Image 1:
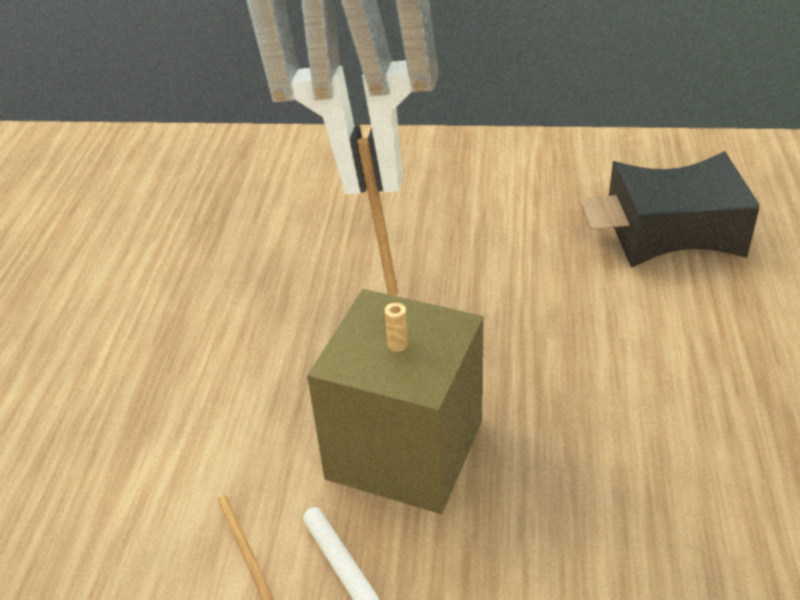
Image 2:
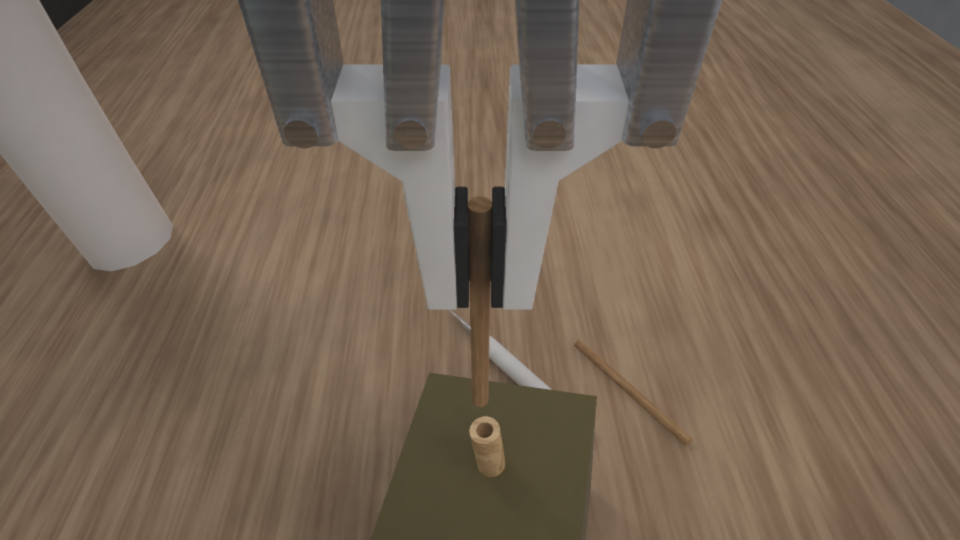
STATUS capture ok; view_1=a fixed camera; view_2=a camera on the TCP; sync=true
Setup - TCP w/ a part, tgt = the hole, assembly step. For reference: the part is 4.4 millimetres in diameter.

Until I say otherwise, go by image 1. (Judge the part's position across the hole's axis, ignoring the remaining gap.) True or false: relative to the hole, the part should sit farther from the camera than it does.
True

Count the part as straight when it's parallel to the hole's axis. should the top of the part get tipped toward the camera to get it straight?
yes

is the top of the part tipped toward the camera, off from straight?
no

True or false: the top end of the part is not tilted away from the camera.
False

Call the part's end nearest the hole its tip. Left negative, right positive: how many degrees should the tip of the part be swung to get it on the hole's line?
-6°

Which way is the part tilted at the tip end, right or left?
Right

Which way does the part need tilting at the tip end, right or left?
Left
